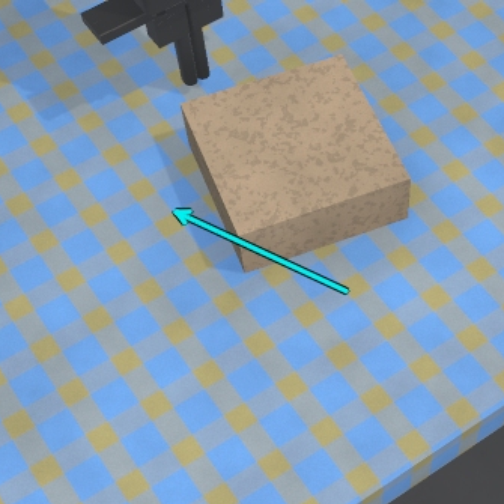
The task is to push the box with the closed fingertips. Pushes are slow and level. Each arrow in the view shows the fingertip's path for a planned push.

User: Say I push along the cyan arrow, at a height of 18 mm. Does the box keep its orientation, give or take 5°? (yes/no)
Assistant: no
